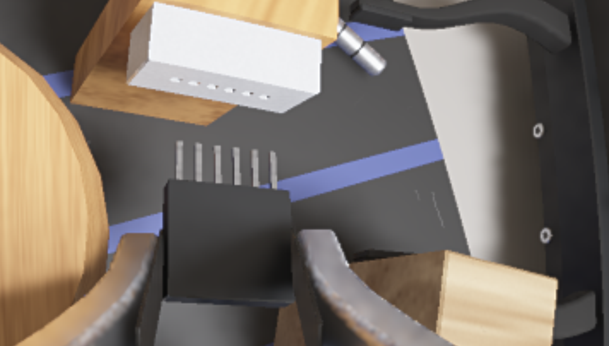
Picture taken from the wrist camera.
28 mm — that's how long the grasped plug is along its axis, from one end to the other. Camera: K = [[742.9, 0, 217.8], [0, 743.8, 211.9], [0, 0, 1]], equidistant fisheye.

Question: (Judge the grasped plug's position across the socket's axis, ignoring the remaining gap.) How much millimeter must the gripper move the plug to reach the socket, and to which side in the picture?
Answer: 2 mm to the left
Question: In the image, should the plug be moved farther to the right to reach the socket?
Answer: No
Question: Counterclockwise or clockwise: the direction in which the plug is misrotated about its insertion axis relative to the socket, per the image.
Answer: counterclockwise
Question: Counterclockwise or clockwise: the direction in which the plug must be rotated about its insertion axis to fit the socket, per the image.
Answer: clockwise
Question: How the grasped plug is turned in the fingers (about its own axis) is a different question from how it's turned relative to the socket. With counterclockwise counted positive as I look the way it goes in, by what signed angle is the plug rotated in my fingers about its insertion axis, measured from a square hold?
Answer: -18°
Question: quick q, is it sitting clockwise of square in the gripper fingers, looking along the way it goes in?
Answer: yes
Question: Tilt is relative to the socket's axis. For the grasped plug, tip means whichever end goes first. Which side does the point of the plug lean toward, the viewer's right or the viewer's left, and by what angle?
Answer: The viewer's left, 4°
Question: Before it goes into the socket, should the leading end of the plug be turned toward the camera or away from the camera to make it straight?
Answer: toward
